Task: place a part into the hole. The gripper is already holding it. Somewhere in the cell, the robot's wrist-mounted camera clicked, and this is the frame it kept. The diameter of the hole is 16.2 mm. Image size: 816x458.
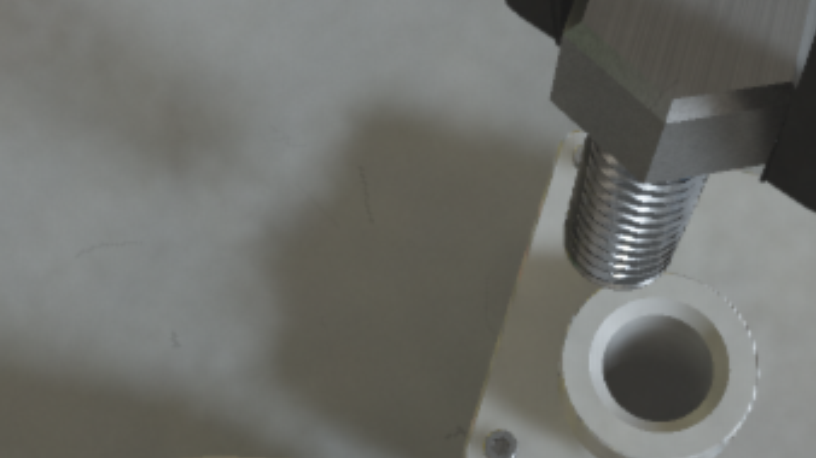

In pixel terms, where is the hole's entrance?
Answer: (659, 363)
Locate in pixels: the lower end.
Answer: (617, 242)
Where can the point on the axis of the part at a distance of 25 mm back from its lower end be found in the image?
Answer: (651, 144)
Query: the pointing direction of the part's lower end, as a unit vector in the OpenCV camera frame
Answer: [-0.08, 0.49, 0.87]
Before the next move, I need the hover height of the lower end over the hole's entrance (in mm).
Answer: 12
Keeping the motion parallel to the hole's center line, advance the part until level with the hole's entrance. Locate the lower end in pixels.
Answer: (612, 271)
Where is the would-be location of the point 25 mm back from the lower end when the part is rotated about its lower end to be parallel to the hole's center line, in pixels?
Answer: (631, 167)
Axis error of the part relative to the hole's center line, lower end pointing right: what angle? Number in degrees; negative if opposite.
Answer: -4
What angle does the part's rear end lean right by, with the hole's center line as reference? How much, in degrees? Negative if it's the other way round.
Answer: 4
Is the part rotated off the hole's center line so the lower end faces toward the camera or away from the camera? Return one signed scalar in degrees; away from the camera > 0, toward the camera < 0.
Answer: -9
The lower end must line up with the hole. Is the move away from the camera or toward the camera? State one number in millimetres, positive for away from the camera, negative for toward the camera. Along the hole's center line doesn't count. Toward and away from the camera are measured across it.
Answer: -12
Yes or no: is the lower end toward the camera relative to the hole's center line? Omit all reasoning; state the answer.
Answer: no
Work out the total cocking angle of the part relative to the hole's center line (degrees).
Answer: 10
